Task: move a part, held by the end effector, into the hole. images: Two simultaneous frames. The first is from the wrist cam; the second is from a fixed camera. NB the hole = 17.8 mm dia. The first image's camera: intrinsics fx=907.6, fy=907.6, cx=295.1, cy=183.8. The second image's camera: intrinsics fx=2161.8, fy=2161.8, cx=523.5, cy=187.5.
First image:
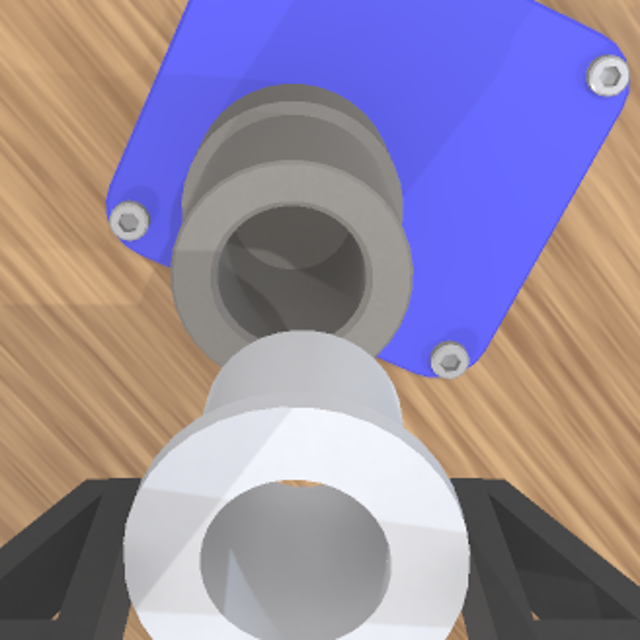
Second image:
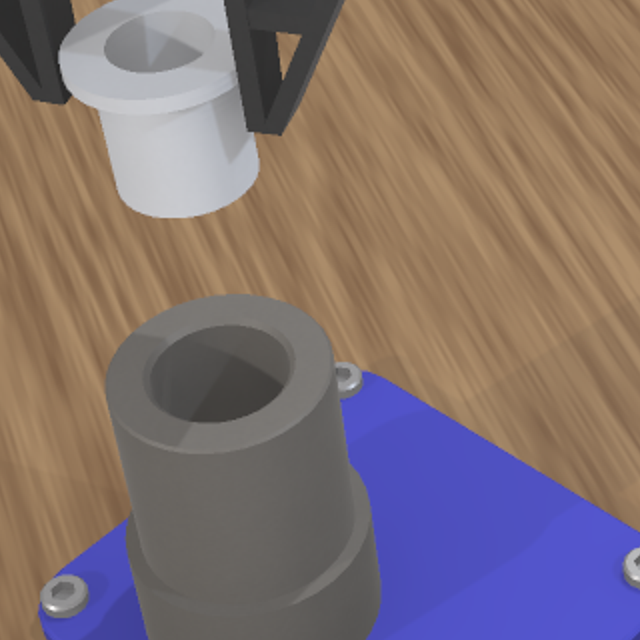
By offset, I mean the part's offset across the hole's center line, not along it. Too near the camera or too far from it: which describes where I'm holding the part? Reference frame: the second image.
Too near the camera.
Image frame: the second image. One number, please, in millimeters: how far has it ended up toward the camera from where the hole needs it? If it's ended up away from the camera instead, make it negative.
+1 mm
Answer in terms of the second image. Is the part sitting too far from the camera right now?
No
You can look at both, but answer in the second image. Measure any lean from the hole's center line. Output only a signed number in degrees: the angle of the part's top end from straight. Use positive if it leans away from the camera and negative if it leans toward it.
2
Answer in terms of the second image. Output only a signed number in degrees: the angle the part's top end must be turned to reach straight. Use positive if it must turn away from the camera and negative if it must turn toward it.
-2
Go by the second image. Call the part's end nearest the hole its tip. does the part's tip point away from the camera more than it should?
no
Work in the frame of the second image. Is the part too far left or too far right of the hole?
right
